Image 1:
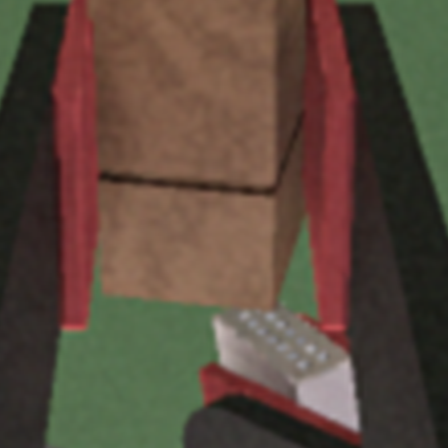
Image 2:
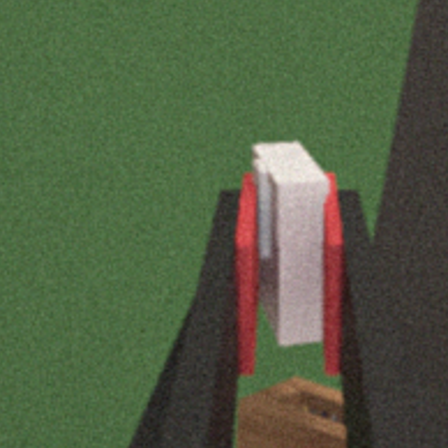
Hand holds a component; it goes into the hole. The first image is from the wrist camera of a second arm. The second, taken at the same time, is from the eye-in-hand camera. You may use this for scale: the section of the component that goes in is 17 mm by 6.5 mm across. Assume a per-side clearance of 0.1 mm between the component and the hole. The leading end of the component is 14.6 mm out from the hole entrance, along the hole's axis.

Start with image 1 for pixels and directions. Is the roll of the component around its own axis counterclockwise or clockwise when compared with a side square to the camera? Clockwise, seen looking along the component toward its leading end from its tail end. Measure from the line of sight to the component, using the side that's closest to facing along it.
Clockwise
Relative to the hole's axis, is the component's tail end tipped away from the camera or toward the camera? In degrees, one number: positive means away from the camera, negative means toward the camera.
-4
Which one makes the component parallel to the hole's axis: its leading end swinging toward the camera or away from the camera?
Toward
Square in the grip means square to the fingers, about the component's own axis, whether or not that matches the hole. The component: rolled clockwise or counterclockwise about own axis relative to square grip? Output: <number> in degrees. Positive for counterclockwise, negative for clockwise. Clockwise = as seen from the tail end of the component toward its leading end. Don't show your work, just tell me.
12
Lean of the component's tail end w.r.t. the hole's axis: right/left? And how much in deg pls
8° right
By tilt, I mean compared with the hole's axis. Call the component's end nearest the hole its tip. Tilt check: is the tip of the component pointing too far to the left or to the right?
left
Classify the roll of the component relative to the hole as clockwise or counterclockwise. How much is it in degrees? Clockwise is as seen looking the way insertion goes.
39° clockwise
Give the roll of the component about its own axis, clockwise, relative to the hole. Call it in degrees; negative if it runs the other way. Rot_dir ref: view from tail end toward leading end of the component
39
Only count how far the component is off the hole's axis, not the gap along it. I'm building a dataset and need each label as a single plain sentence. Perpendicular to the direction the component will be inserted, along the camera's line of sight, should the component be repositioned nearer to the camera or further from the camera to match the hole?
It should be repositioned nearer to the camera.
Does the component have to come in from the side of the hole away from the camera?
Yes
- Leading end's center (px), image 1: (282, 335)
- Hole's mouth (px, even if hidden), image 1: (217, 228)
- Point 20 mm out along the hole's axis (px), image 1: (220, 410)
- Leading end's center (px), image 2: (289, 318)
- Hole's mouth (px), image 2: (331, 410)
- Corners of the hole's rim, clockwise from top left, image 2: (274, 400), (300, 389), (389, 419), (365, 432)
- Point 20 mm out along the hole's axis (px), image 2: (341, 287)
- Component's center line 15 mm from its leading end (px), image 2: (288, 225)
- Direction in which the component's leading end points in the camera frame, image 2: [0.00, 0.94, 0.35]
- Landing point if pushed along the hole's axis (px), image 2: (282, 408)
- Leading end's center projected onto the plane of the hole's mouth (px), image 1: (283, 202)
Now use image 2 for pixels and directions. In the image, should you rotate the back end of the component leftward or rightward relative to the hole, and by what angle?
Rightward, 3°
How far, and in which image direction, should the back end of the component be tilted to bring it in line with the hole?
3° to the right
